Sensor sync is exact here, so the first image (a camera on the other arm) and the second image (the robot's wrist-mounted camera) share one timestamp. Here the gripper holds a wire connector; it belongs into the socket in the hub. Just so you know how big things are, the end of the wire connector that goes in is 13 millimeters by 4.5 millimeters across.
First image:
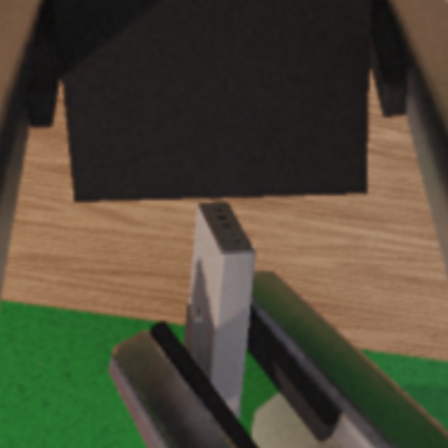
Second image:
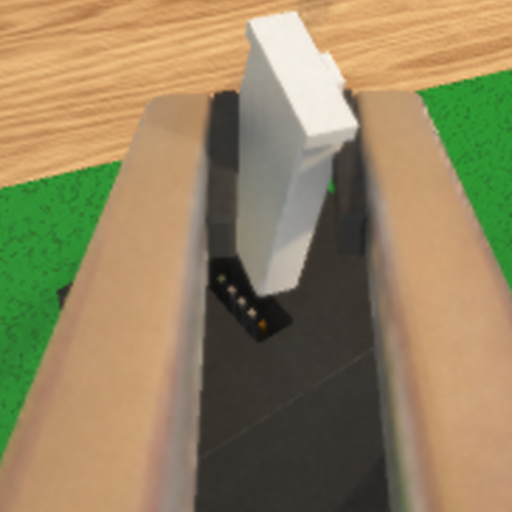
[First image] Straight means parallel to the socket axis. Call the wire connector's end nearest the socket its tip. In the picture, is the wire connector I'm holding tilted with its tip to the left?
No

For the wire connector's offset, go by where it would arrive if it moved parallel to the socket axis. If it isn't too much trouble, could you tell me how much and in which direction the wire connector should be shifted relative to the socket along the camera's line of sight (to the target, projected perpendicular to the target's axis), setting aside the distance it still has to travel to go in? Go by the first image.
3.6 mm away from the camera

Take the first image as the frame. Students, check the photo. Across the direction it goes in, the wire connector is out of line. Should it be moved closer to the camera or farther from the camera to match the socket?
Farther

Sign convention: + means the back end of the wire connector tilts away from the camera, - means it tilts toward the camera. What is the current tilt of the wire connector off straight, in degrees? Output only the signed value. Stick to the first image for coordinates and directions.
-9

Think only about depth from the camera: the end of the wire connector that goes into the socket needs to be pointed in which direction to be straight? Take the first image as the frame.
Toward the camera
